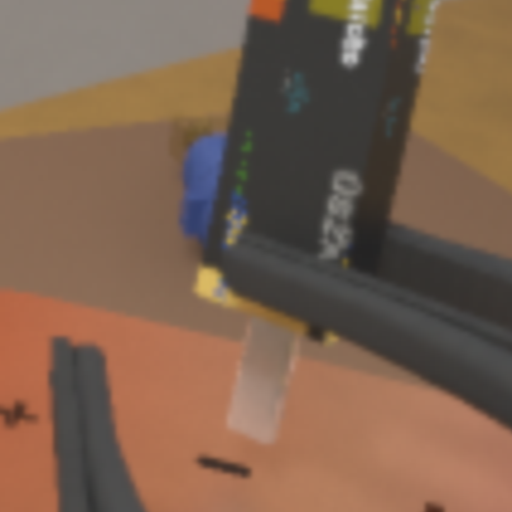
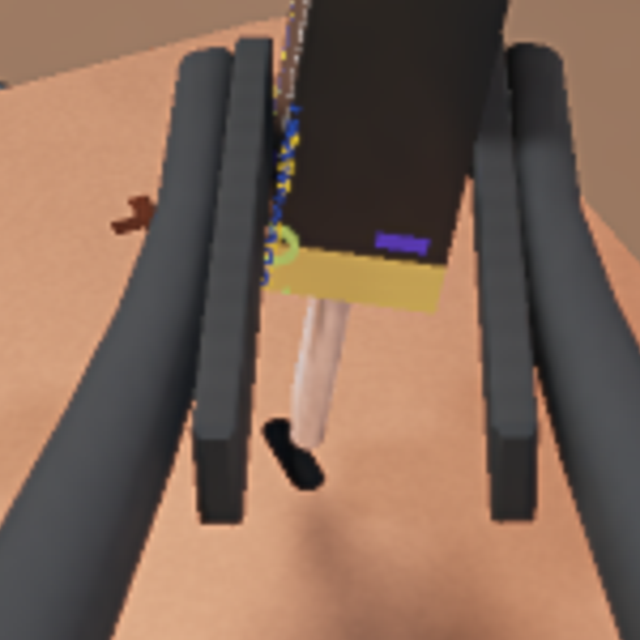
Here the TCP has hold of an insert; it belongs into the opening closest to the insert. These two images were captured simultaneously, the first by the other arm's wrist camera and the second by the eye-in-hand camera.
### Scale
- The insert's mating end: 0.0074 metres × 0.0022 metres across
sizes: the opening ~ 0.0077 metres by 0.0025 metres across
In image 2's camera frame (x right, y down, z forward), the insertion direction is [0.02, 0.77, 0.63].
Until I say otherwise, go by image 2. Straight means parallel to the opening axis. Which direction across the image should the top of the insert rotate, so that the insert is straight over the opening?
Left
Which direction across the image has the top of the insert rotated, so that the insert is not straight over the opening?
Right
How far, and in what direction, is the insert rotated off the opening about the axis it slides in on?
25.0 degrees clockwise
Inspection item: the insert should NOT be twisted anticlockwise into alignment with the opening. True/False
False
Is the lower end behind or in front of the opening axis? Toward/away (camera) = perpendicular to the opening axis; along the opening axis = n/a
in front
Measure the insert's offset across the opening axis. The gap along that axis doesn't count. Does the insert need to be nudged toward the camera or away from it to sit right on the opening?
Away from it
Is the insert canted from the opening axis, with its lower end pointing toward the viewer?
yes
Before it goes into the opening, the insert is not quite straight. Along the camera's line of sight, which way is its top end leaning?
Away from the camera
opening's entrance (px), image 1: (223, 466)
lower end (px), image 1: (250, 433)
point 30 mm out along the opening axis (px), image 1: (265, 265)
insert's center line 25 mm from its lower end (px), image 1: (293, 249)
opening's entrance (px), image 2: (292, 453)
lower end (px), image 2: (307, 414)
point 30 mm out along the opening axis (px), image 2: (274, 110)
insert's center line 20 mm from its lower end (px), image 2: (356, 173)
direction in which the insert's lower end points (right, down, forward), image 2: [-0.16, 0.81, 0.57]
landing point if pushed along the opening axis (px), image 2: (310, 476)
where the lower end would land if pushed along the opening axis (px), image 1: (242, 470)
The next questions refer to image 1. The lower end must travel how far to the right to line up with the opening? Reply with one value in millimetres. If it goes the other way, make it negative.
-2.5
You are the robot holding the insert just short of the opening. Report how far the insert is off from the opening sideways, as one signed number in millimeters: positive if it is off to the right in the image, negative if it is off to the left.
+2.5 mm
